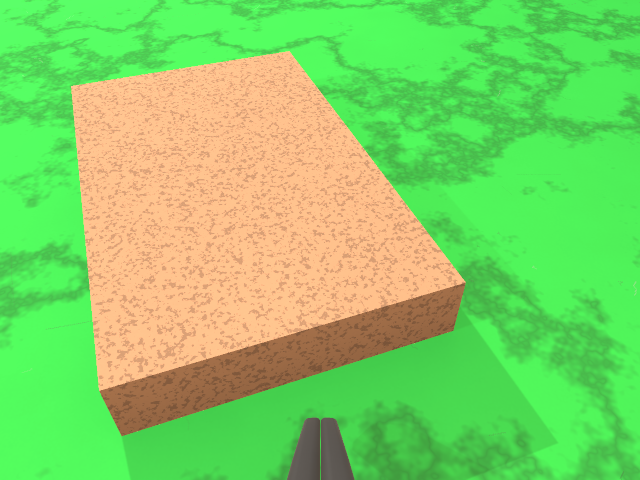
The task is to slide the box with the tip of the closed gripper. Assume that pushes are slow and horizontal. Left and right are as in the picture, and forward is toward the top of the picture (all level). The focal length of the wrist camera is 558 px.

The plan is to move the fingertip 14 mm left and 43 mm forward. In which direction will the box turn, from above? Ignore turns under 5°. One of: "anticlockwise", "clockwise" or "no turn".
no turn

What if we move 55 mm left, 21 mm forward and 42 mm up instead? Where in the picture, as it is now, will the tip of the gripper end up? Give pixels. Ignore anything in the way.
(65, 242)

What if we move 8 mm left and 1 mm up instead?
(286, 426)

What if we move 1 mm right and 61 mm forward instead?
(324, 250)
